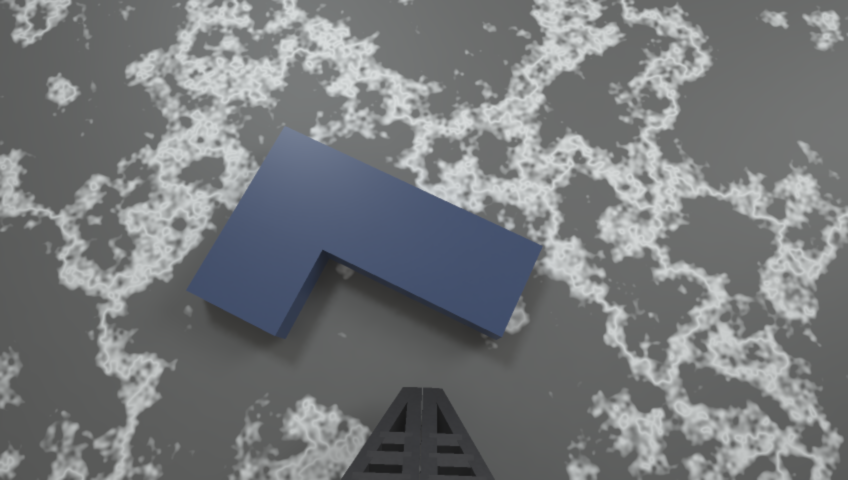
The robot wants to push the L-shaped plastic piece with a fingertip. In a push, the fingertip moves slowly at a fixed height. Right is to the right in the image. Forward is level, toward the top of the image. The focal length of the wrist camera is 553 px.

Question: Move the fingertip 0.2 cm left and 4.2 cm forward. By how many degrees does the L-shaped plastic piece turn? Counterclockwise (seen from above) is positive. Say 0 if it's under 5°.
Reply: 24

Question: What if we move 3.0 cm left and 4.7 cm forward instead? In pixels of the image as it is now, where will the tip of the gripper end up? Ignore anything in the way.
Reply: (307, 216)
